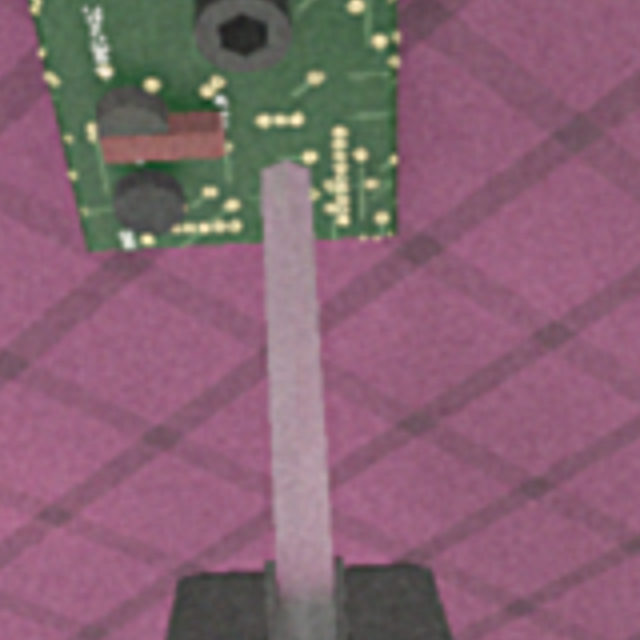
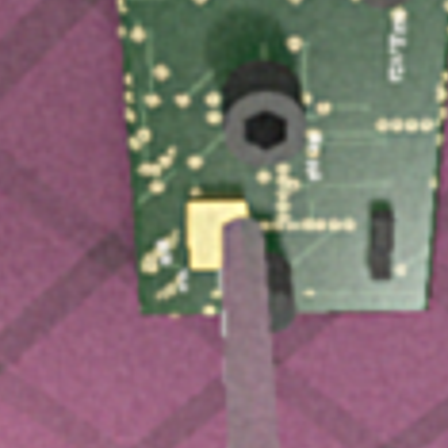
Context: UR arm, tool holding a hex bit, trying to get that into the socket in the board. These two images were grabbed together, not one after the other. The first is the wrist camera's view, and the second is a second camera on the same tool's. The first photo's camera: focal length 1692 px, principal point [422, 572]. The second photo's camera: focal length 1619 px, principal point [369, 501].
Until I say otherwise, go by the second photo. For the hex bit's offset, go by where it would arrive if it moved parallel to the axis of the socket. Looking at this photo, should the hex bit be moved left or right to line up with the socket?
It should be moved right.
